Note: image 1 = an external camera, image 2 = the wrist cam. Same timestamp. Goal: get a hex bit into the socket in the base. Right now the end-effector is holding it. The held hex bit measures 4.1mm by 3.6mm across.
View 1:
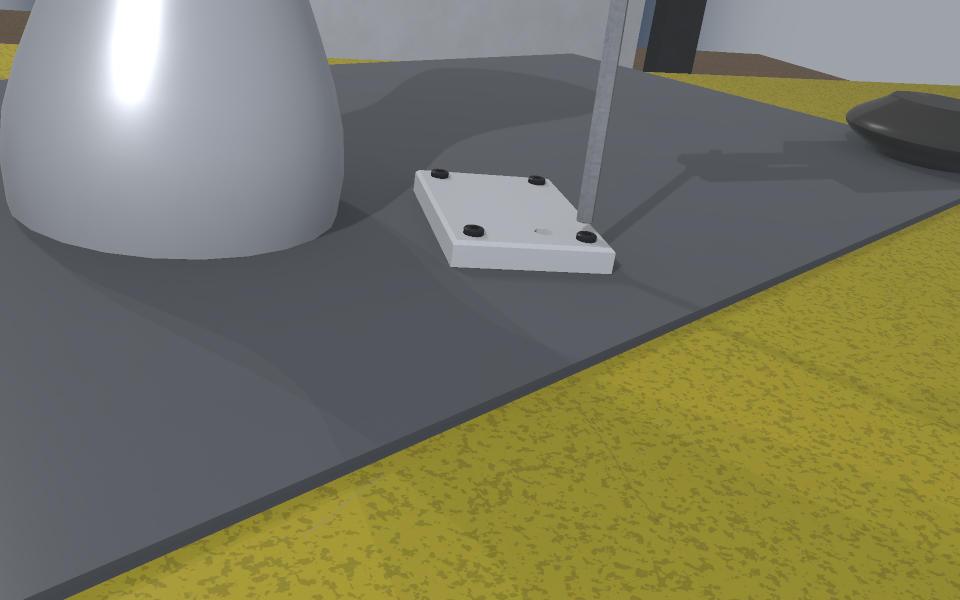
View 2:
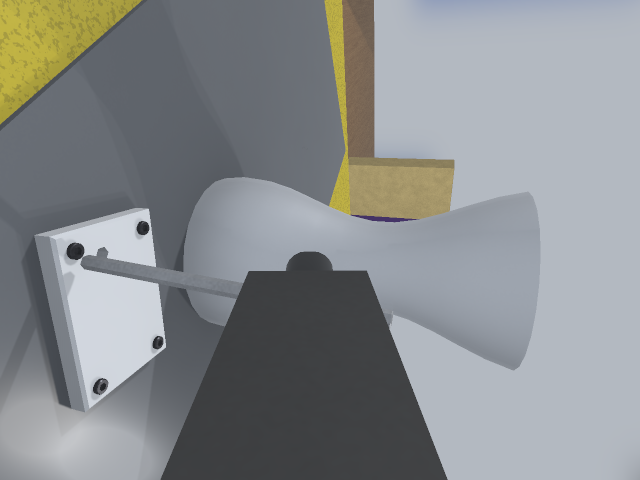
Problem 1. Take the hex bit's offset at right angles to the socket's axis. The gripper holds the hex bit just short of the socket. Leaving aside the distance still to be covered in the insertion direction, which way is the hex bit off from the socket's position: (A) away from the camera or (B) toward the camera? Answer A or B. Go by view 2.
B
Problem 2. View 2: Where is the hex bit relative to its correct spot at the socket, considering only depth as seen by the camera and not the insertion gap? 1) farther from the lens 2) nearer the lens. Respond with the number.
2
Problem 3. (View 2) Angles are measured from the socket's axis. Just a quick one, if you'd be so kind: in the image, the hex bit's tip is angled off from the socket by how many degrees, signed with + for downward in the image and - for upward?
-3°
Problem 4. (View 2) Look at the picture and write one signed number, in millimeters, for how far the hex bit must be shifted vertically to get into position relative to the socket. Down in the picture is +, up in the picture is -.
-3 mm
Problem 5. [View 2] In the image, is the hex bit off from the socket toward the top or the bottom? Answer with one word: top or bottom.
bottom
